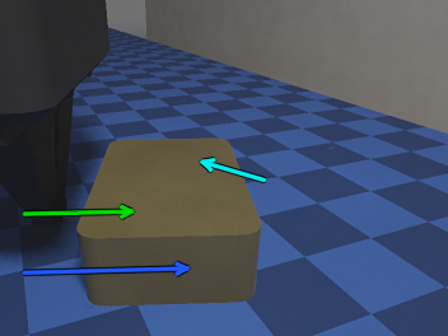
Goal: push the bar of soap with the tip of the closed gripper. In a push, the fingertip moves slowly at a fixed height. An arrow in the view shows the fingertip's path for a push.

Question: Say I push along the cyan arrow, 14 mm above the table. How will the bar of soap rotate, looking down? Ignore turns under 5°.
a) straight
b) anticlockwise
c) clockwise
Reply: b
